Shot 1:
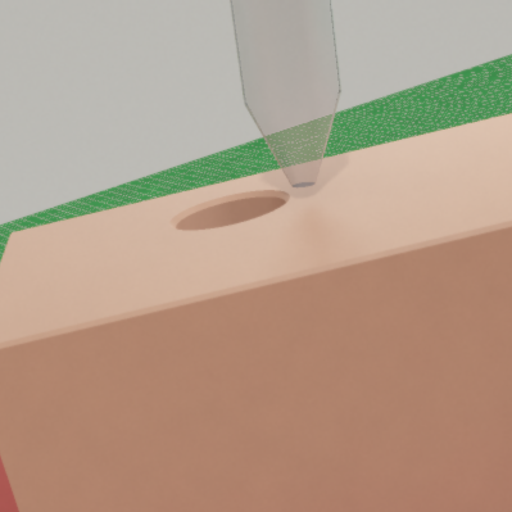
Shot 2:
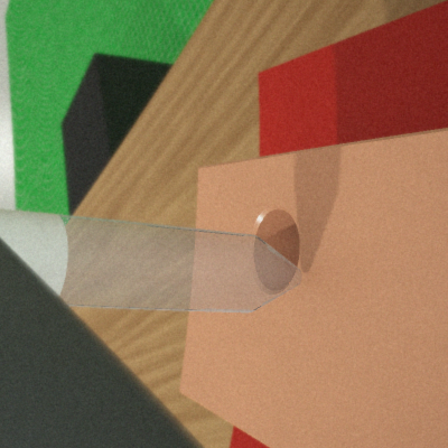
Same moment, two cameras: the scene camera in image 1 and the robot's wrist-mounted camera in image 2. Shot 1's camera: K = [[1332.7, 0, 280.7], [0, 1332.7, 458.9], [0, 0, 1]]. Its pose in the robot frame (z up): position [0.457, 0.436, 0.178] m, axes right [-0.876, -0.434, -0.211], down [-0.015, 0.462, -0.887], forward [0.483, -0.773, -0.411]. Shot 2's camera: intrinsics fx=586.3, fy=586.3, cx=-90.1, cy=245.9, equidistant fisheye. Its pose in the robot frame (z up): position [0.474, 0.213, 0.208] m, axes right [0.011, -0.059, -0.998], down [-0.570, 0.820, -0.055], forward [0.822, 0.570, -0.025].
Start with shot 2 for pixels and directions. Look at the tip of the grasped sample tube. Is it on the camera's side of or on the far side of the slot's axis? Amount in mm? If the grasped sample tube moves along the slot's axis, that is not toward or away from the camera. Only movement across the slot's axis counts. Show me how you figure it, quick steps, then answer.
Shot 2: tip at (295, 276), slot at (272, 249)
Shot 1: tip at (303, 184), slot at (229, 209)
Let g be the gap along the axis, d the offset away from shot 2's camera, and s the offset downward in shot 2
s ≈ 5.1 mm
In shot 2 it looks -5.0 mm out along the axis: 0.8 g + 0.6 d - 0.01 s = -5.0
In shot 1 it looks 11.3 mm across the axis (right is positive): -1.0 d + 0.05 s = 11.3
Solving: g = 2.1 mm, d = -11.0 mm
Answer: camera's side, 11.0 mm

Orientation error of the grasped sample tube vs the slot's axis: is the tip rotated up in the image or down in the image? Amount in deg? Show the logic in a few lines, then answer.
Tip at (295, 276)
50 mm back along its center line: (57, 260)
If it were straight, that would be at (49, 265)
The difference has a component of 6.1 px up in the image
At about 6.39 px/mm, that's 6.1 / 6.39 = 1.0 mm
Its tail end leans asin(1.0 / 50) = 1° that way, so its tip points down in the image
Answer: down, 1°

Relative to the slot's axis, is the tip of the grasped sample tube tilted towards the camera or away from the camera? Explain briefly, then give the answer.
If it were straight, the grasped sample tube would be seen about 51° from end-on
It's seen about 46° from end-on
Its tail end leans 51 - 46 = 5° towards the camera, so its tip points away from the camera
Answer: away

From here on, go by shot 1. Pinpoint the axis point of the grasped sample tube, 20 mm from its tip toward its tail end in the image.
(285, 42)

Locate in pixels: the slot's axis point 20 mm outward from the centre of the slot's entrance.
(197, 74)

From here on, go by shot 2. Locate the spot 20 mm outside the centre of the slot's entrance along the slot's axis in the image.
(192, 244)

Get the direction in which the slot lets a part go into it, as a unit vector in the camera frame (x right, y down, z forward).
[1.00, 0.05, 0.03]

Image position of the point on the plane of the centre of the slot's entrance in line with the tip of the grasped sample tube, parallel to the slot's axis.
(304, 277)

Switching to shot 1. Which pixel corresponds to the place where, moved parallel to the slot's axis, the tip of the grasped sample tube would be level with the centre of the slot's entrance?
(306, 199)

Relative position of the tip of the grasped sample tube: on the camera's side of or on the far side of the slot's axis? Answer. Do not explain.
camera's side

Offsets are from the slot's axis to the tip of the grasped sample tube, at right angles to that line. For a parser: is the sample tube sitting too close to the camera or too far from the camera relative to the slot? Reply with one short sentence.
It is too close to the camera.
